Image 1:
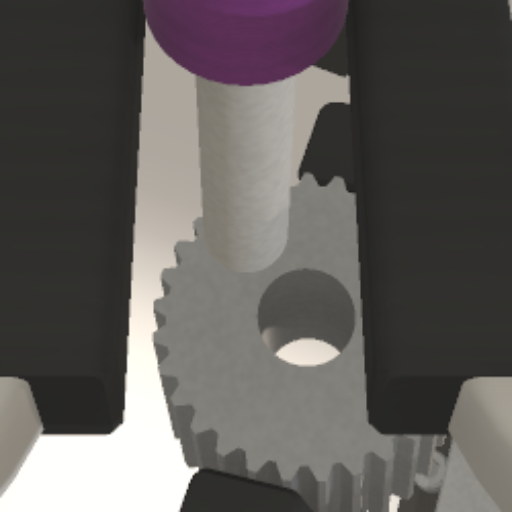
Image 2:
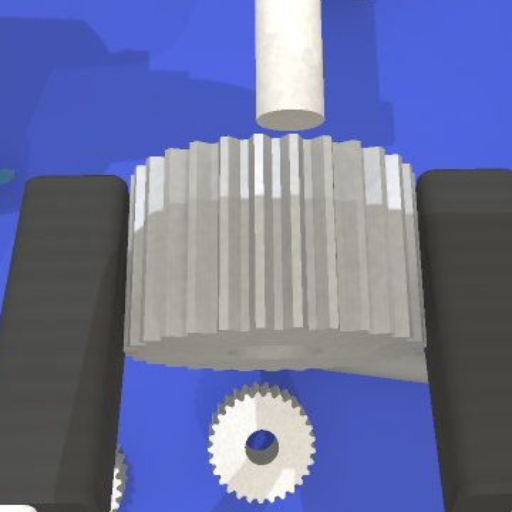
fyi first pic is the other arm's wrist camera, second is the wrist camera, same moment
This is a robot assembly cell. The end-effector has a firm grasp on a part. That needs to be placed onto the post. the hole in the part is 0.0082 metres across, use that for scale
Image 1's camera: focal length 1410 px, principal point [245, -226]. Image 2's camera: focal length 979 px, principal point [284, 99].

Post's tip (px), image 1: [245, 231]
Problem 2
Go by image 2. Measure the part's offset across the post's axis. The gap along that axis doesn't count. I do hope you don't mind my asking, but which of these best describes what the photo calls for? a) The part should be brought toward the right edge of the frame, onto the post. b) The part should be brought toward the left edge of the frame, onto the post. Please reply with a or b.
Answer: a
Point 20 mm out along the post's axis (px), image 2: [295, 324]
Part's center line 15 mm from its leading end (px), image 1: [308, 383]
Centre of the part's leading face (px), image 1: [306, 316]
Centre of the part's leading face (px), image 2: [272, 182]
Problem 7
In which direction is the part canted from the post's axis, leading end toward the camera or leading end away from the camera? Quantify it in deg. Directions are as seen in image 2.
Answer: Away, 3°
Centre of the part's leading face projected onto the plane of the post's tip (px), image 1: [309, 277]
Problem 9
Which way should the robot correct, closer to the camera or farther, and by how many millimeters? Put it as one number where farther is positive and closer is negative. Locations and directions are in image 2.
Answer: +6 mm
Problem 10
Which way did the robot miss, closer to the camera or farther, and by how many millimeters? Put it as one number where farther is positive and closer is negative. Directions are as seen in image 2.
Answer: -6 mm
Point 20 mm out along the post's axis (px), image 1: [245, 326]
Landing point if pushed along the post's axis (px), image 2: [271, 100]
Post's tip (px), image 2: [290, 120]
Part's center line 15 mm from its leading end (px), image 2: [275, 350]
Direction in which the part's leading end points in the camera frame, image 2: [-0.02, -0.92, 0.38]
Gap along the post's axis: 8 mm
